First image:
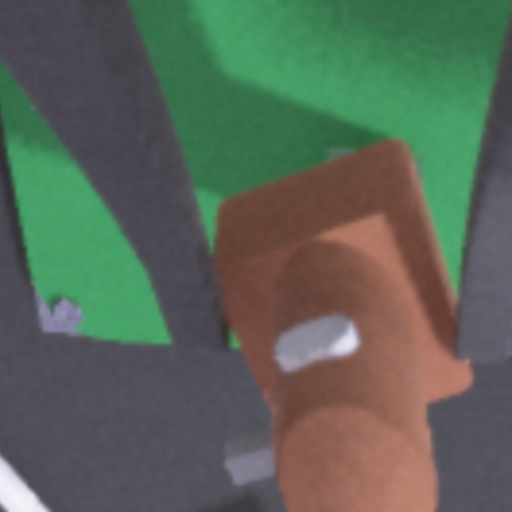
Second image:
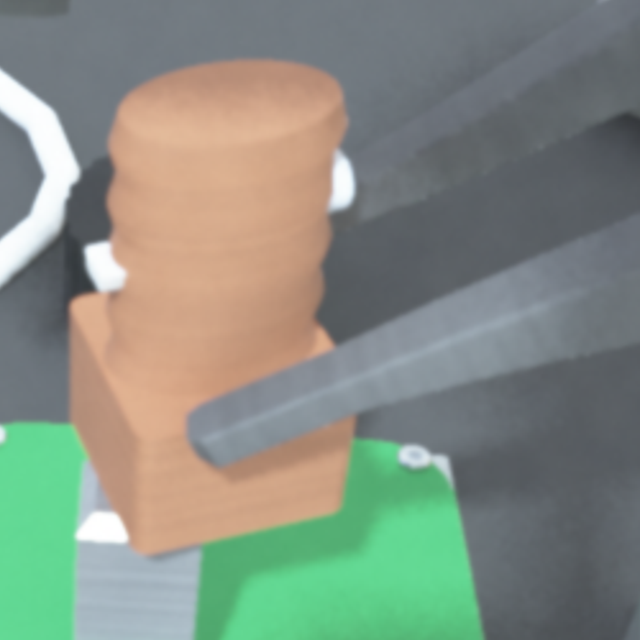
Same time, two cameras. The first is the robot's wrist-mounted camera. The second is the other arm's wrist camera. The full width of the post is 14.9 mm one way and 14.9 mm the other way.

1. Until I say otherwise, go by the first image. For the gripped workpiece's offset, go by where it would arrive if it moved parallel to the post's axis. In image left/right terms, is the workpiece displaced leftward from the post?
Yes
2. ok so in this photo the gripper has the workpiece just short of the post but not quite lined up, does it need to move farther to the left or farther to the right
farther to the right
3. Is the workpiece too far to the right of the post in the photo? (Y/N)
N
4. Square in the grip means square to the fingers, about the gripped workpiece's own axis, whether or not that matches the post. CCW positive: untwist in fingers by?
-19°
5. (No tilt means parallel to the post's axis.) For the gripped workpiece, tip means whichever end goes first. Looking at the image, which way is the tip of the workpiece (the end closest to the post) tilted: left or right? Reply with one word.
left
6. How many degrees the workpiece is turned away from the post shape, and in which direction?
21° counterclockwise
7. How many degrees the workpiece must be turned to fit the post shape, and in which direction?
21° clockwise
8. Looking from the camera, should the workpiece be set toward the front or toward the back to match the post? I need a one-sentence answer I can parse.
It should be set toward the back.
